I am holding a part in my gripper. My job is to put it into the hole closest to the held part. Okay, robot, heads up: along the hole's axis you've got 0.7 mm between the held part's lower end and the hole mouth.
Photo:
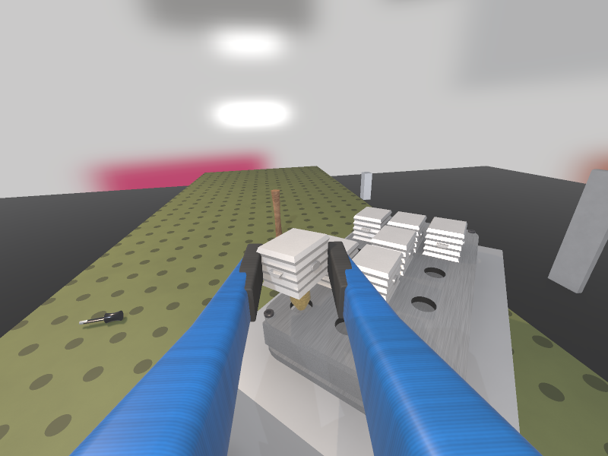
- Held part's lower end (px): (301, 307)
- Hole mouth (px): (301, 305)
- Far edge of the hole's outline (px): (301, 297)
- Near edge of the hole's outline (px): (301, 313)
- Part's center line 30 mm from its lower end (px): (295, 257)
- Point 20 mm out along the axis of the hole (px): (299, 274)
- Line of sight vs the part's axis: 51°
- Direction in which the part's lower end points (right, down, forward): [0.09, 0.93, 0.36]
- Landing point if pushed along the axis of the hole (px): (301, 308)
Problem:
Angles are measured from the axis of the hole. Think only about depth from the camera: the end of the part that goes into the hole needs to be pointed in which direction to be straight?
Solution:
Away from the camera
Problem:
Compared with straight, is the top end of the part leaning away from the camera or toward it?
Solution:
Away
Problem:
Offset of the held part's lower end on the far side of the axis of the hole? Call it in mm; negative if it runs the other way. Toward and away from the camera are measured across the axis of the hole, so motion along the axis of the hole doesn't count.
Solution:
-2.6
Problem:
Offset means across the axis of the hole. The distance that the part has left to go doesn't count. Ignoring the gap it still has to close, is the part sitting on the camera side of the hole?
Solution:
Yes
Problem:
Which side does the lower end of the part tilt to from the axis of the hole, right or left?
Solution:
Right
